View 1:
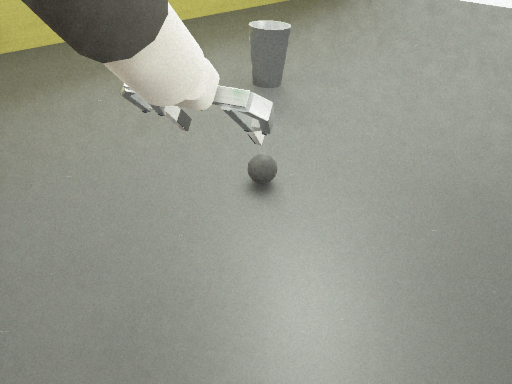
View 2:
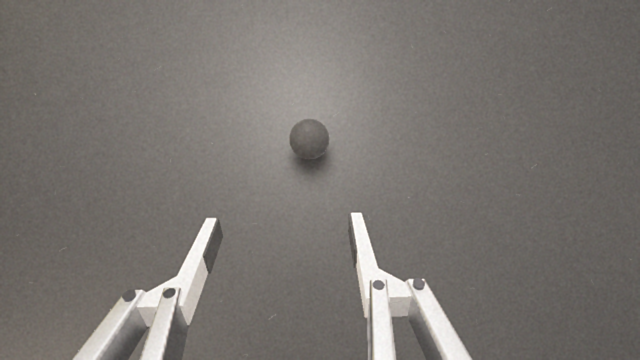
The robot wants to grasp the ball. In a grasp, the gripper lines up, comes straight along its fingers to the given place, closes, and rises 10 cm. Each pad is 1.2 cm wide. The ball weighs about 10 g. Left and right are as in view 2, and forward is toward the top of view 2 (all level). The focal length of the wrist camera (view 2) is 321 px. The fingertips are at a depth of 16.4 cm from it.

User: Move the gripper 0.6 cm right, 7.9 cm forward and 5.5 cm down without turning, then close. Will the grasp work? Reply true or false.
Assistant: false

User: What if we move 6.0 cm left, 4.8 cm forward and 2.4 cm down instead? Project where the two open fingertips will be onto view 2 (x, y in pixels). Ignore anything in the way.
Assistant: (144, 158) and (248, 154)

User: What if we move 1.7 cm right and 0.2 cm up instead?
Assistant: (253, 225) and (381, 220)
